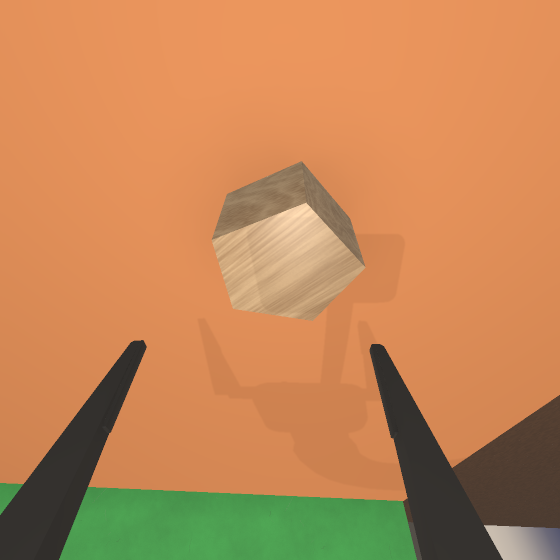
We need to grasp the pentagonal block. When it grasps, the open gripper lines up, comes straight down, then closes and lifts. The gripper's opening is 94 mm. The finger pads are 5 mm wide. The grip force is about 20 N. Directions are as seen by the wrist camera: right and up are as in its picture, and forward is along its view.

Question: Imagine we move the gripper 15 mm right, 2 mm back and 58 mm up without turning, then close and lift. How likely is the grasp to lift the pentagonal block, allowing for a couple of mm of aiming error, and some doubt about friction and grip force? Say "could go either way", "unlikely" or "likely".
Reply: could go either way

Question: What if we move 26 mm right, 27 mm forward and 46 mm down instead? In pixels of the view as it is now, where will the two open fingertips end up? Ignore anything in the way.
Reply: (220, 422) and (404, 425)

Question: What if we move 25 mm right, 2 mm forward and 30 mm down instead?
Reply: (206, 412) and (428, 416)
